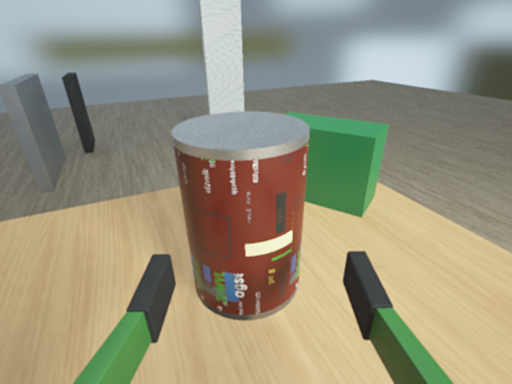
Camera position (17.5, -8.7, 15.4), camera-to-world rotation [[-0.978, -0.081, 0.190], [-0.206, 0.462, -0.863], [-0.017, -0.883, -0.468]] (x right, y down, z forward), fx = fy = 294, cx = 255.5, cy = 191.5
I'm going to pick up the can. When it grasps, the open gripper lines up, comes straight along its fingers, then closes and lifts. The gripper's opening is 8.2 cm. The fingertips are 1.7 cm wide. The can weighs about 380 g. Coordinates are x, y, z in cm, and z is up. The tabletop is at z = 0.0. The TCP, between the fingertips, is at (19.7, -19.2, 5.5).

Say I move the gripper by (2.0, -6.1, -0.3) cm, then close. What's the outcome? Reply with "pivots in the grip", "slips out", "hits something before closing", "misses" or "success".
success

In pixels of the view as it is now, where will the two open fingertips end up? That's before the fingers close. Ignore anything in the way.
(186, 207) and (307, 205)
